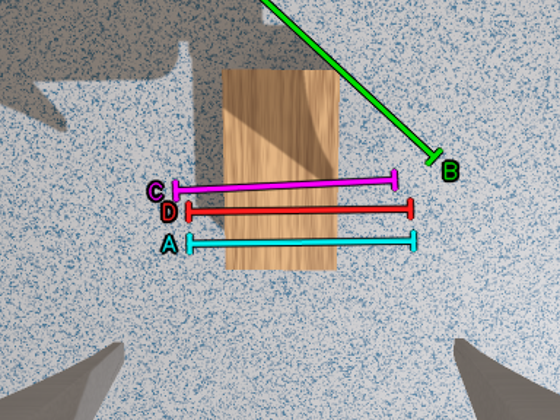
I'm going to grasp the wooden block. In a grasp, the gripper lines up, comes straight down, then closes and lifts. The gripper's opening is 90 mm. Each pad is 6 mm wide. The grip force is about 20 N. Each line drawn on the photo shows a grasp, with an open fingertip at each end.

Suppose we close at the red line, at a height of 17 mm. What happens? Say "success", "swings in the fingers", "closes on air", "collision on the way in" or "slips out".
success
